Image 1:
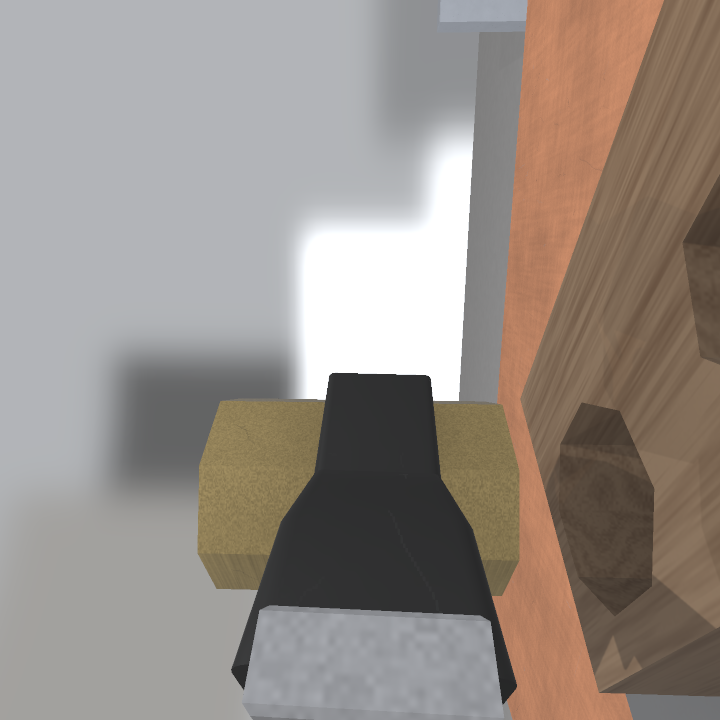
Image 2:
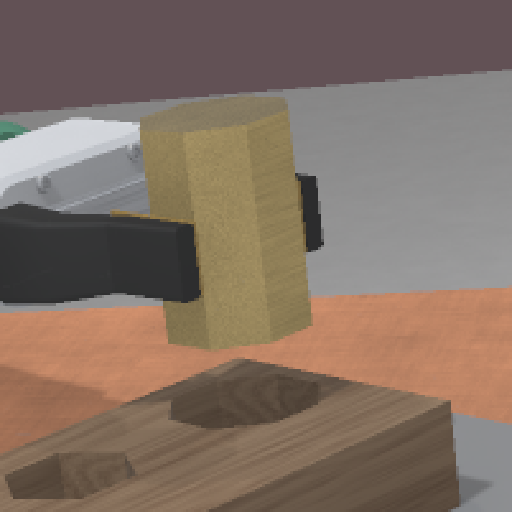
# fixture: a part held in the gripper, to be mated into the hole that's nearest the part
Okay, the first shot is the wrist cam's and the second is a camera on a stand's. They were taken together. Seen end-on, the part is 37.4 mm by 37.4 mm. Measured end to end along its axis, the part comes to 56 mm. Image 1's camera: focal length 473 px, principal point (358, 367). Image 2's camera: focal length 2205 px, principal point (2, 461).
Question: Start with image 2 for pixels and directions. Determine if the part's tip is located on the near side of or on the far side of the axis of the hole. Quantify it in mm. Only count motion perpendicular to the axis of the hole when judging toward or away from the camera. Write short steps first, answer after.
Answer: Image 2: tip at (239, 325), hole at (244, 401)
Image 1: tip at (492, 490), hole at (596, 501)
Let g be the gap along the axis, d the offset away from image 2's camera, and s the offset to the right in image 2
s ≈ 1.1 mm
In image 2 it looks 19.8 mm out along the axis: 0.95 g + 0.32 d = 19.8
In image 1 it looks -1.7 mm across the axis (down is positive): 0.97 d - 0.23 s = -1.7
Solving: g = 21.3 mm, d = -1.5 mm
=> 1.5 mm to the near side
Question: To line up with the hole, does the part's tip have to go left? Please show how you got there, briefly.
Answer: Tip at (239, 325), hole at (244, 401)
Gap along the axis ≈ 21.4 mm
Pushed straight in, it lands at (248, 402)
Its miss has a component of 4.1 px right
Scale that way ≈ 3.8 px/mm
Offset = 4.1 / 3.8 = 1.1 mm
=> Yes
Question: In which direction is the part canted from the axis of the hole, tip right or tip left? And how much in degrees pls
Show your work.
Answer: Tip at (239, 325)
50 mm back along its center line: (216, 138)
If it were straight, that would be at (216, 138)
The difference has a component of 0.0 px right
At about 3.96 px/mm, that's 0.0 / 3.96 = 0.0 mm
Its tail end leans asin(0.0 / 50) = 0° that way
=> 0°
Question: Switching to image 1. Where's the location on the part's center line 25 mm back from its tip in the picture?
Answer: (374, 488)
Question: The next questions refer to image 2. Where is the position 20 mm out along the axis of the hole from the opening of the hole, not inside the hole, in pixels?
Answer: (235, 329)
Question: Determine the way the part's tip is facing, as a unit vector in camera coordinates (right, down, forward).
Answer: [0.15, 0.93, 0.33]
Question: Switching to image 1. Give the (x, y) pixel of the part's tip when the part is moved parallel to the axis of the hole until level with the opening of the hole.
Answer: (594, 492)
